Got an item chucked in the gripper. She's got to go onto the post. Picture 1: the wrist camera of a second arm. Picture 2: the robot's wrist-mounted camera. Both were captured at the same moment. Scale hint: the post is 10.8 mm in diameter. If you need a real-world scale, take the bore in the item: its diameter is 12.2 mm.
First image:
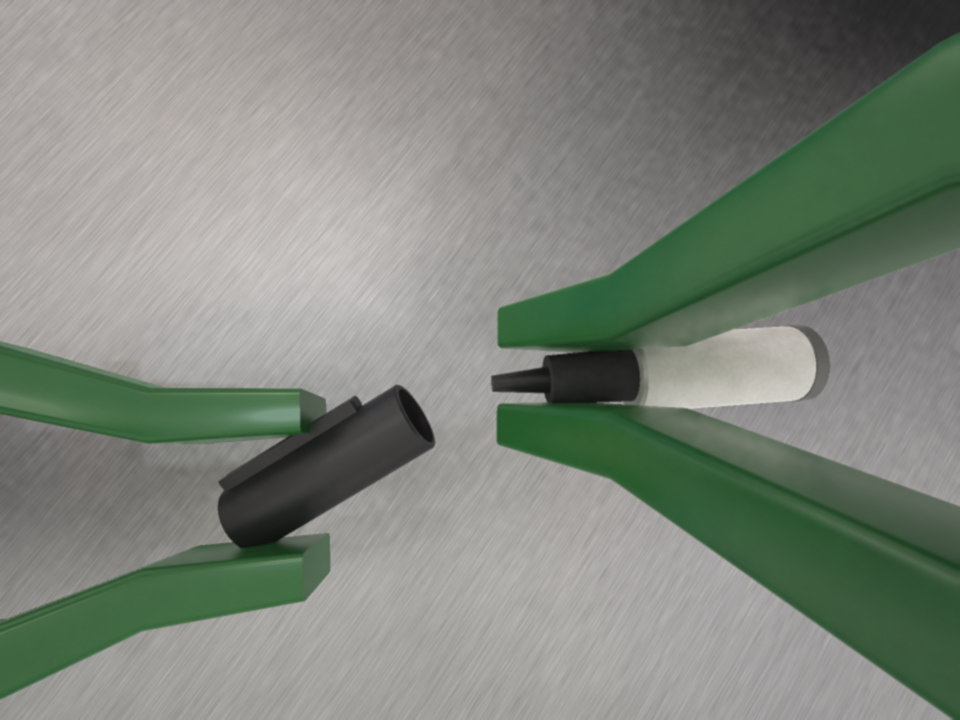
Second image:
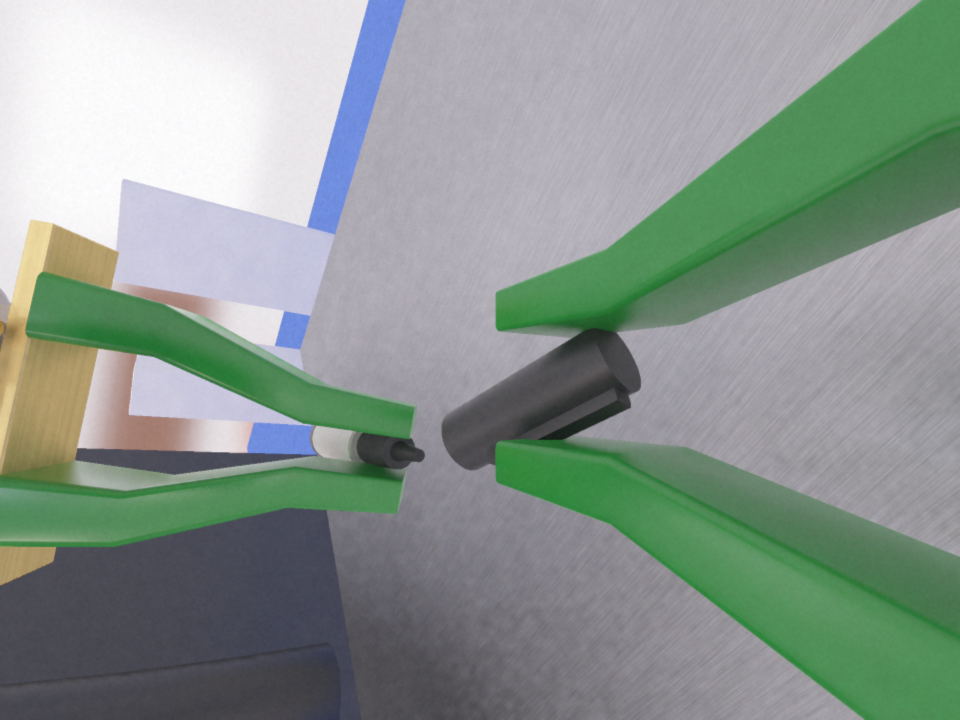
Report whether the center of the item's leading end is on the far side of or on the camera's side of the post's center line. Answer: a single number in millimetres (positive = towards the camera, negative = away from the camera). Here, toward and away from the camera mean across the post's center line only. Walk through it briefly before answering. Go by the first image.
The first image: leading end at [416, 415], post at [492, 383]
The second image: leading end at [464, 440], post at [419, 455]
Let g be the gap along the axis, d the offset away from the first image's camera, and s the offset downward in the first image
s ≈ 5.1 mm
In the first image it looks 15.3 mm out along the axis: 0.99 g + 0.12 d = 15.3
In the second image it looks 9.2 mm out along the axis: 0.49 g + 0.86 d - 0.15 s = 9.2
Solving: g = 15.1 mm, d = 3.0 mm
=> -3.0

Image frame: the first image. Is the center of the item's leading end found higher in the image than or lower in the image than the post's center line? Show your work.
Leading end at [416, 415], post at [492, 383]
Gap along the axis ≈ 15.1 mm
Pushed straight on, it lands at [492, 409]
Its miss has a component of 25.8 px down in the image
Scale that way ≈ 5.09 px/mm
Offset = 25.8 / 5.09 = 5.1 mm
=> lower

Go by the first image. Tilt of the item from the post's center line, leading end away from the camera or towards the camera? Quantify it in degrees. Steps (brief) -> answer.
If it were straight, the item would be seen about 92° from end-on
It's seen about 104° from end-on
Its rear end leans 104 - 92 = 12° away from the camera, so its leading end points towards the camera
=> towards, 12°

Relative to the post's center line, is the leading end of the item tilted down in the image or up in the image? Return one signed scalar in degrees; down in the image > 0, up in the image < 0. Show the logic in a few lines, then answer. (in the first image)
Leading end at [416, 415]
30 mm back along its center line: [290, 491]
If it were straight, that would be at [257, 426]
The difference has a component of 69.4 px down in the image
At about 5.16 px/mm, that's 69.4 / 5.16 = 13.4 mm
Its rear end leans asin(13.4 / 30) = 27° that way, so its leading end points up in the image
=> -27

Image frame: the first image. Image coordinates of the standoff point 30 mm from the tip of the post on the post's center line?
[334, 394]

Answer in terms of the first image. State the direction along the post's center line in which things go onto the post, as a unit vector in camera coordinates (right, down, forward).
[0.99, -0.06, 0.10]

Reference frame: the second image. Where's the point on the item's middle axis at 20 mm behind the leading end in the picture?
[530, 404]

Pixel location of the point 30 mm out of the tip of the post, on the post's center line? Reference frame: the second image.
[491, 471]

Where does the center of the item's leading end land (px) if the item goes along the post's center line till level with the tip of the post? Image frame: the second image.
[431, 435]
